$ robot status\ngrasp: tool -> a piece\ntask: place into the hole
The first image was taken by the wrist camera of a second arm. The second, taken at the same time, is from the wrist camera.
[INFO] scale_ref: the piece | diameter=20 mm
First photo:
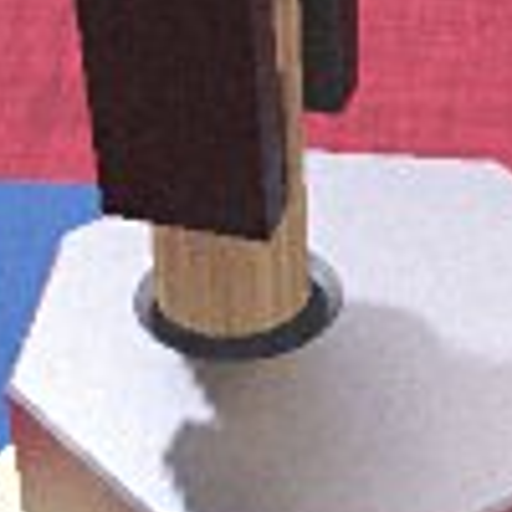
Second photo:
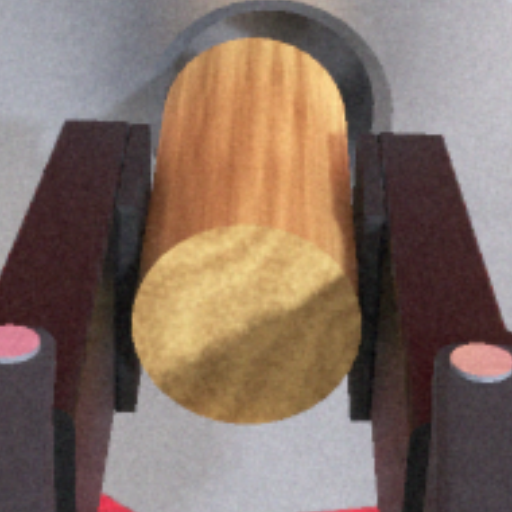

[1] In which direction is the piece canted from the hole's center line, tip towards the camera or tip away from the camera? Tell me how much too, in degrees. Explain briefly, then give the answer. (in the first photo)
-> If it were straight, the piece would be seen about 54° from end-on
It's seen about 54° from end-on
Its back end leans 54 - 54 = 0°
Answer: 0 degrees
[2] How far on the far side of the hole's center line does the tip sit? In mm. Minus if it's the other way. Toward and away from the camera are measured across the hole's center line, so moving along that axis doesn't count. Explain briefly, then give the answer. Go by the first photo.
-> The first photo: tip at (232, 289), hole at (238, 297)
The second photo: tip at (254, 124), hole at (268, 117)
Let g be the gap along the axis, d the offset away from the first photo's camera, and s the offset to the right in the first photo
s ≈ -0.7 mm
In the first photo it looks 1.0 mm out along the axis: 0.81 g + 0.59 d = 1.0
In the second photo it looks -1.6 mm across the axis (right is positive): 0.94 d + 0.34 s = -1.6
Solving: g = 2.3 mm, d = -1.4 mm
Answer: -1.4
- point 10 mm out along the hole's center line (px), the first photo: (234, 234)
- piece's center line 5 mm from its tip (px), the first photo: (230, 258)
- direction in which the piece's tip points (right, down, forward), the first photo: [0.00, 0.77, 0.64]
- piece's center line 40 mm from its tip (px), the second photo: (247, 300)
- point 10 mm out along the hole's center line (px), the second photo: (268, 154)
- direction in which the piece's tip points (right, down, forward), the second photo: [0.01, -0.48, 0.88]
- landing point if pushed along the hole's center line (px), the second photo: (254, 116)
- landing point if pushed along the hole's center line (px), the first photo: (233, 304)
